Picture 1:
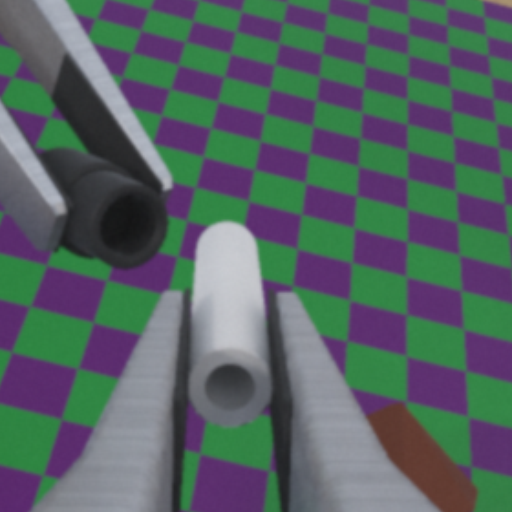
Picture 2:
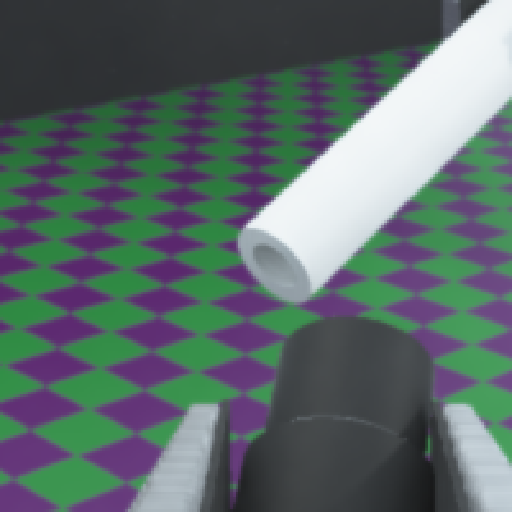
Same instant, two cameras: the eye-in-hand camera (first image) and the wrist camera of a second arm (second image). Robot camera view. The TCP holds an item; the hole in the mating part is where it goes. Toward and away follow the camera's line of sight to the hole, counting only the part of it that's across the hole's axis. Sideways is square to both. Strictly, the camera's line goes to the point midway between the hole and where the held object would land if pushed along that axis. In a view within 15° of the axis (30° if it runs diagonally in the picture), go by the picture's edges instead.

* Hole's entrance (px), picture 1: (130, 227)
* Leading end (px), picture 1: (226, 251)
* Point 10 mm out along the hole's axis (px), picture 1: (156, 239)
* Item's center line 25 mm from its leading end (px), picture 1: (227, 292)
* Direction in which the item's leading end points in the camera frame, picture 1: [0.00, -0.23, 0.97]
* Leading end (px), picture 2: (274, 265)
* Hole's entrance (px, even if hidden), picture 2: (357, 365)
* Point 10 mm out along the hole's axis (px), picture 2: (368, 292)
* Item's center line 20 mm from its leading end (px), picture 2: (383, 161)
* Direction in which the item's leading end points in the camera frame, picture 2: [-0.62, 0.62, -0.47]
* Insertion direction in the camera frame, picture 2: [-0.14, 0.75, -0.65]
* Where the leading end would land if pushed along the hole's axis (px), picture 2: (251, 372)
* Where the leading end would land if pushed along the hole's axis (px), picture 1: (184, 232)
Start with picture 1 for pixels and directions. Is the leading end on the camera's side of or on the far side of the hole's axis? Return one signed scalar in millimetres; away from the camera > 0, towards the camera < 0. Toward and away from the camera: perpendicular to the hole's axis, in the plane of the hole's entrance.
11
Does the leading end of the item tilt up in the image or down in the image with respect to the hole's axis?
Up
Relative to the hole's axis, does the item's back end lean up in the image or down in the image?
Down
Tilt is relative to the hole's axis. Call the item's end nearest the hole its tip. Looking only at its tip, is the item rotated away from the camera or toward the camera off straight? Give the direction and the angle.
Away from the camera, 28°
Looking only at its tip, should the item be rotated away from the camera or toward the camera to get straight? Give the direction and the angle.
Toward the camera, 28°
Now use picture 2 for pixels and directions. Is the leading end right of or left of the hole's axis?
Left
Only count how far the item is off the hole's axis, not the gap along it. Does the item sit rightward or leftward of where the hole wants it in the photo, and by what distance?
Leftward, 11 mm
